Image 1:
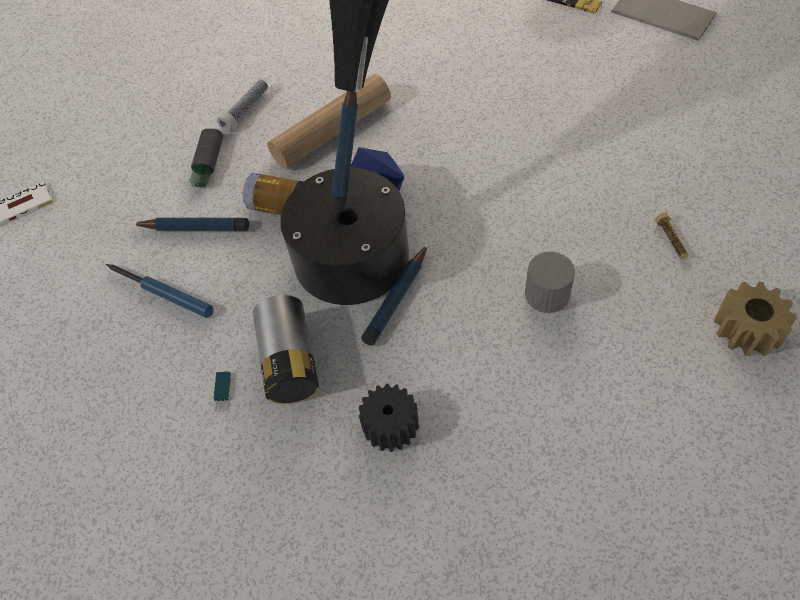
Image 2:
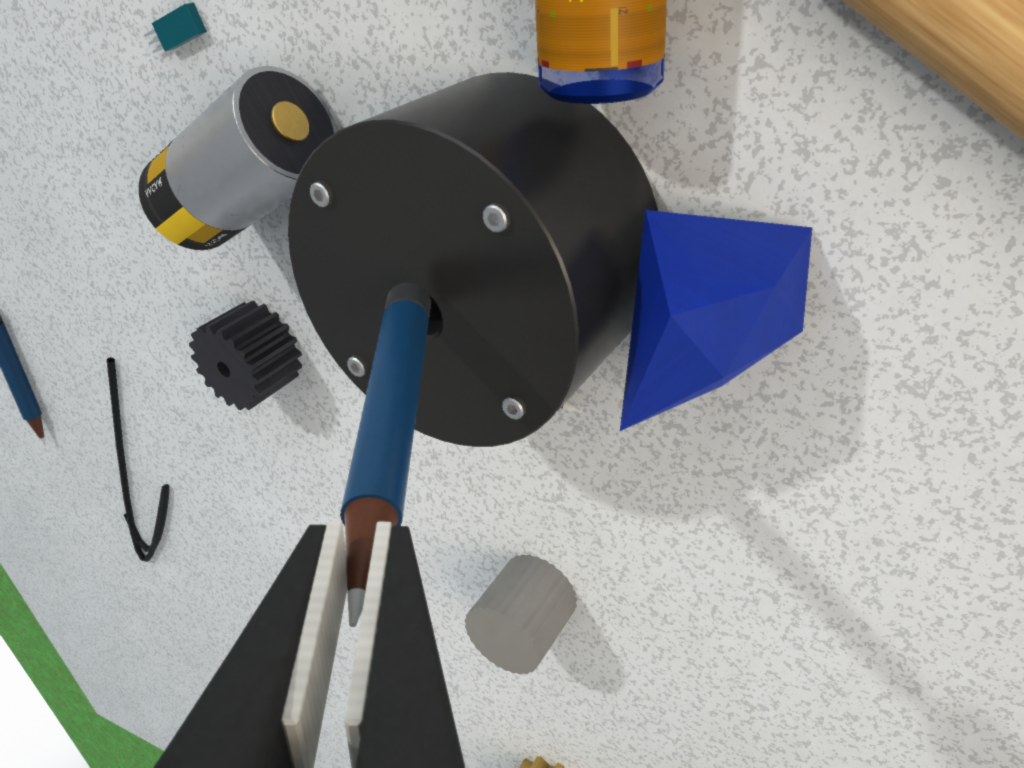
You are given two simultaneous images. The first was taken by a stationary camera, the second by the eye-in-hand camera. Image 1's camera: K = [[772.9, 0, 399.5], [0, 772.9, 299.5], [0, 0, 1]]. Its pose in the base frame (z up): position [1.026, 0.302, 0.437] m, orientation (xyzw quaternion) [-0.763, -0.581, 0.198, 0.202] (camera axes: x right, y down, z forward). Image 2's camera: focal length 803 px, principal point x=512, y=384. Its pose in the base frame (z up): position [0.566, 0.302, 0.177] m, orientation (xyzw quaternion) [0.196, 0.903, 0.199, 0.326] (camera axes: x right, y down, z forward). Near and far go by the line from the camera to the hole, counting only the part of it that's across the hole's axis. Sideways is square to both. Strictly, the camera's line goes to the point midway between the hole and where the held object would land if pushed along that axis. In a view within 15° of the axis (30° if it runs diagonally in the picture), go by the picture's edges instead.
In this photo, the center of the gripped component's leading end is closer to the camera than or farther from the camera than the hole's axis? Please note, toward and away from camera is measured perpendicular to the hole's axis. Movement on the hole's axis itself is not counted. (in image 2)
closer
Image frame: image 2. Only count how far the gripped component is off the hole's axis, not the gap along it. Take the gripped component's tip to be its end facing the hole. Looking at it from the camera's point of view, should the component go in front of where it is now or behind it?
behind
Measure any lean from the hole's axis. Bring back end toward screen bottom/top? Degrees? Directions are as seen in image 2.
Toward screen top, 22°
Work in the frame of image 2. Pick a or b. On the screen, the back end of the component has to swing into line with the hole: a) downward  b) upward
b
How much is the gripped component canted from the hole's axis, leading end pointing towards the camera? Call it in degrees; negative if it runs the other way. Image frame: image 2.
-24
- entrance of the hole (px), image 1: x=347, y=216
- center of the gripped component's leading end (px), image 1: x=337, y=206
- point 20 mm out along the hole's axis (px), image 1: x=343, y=196
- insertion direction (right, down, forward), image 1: [0.07, 0.54, 0.84]
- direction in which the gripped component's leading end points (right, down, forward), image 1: [-0.15, 0.87, 0.47]
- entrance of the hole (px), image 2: x=417, y=313
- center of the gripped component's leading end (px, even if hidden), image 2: x=409, y=299
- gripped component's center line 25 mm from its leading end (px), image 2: x=398, y=362
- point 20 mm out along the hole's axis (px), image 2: x=363, y=352
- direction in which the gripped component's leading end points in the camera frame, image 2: [-0.01, -0.59, 0.81]
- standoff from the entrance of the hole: 5.0 mm
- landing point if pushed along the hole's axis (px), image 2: x=422, y=290
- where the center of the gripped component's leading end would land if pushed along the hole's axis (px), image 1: x=338, y=211
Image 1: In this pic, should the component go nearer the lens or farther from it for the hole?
Nearer
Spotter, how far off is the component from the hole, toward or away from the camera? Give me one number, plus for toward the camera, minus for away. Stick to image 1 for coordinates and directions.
-5.2 mm
